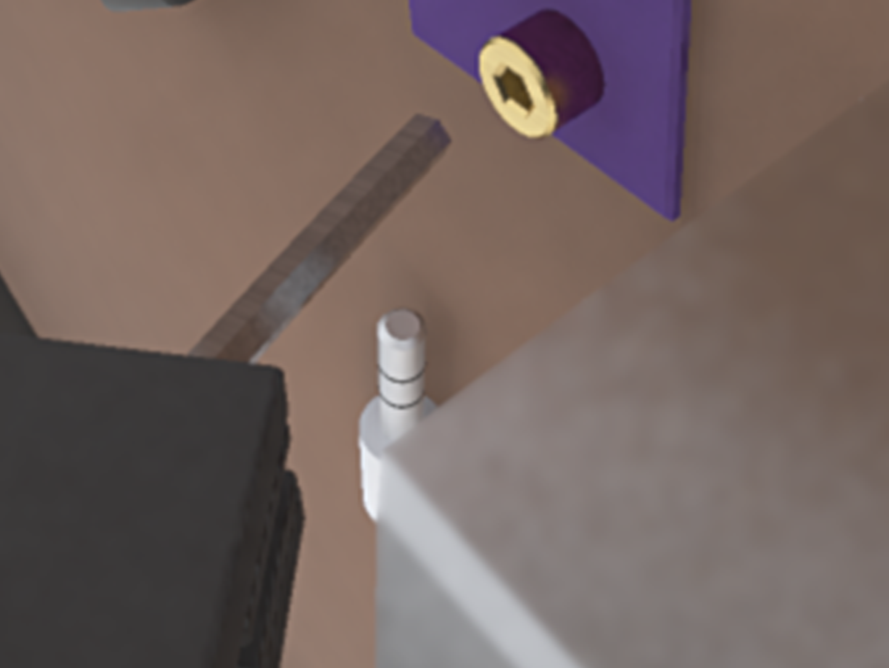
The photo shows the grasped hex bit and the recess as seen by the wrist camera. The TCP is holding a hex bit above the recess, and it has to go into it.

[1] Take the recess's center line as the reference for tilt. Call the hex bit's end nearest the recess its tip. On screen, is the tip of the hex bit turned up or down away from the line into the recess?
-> up
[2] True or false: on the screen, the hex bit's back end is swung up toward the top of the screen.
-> False
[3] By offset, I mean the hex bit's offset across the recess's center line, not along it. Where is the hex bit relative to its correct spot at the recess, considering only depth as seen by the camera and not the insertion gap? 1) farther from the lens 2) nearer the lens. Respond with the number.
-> 2
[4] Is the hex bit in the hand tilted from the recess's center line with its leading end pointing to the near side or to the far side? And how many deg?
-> 13° to the far side
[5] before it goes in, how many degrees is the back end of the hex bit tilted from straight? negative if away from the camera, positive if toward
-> +13°
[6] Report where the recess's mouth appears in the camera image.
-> (513, 90)
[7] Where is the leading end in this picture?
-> (432, 132)
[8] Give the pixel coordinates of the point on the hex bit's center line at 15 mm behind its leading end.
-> (321, 249)
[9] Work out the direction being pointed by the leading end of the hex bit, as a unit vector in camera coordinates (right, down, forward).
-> [0.44, -0.68, 0.59]
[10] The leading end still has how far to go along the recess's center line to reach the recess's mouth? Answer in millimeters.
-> 8.9 mm
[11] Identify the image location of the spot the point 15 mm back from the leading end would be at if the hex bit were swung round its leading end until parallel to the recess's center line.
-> (282, 228)
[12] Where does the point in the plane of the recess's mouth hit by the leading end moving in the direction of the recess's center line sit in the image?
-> (515, 80)
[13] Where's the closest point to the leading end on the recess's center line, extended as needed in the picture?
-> (431, 142)
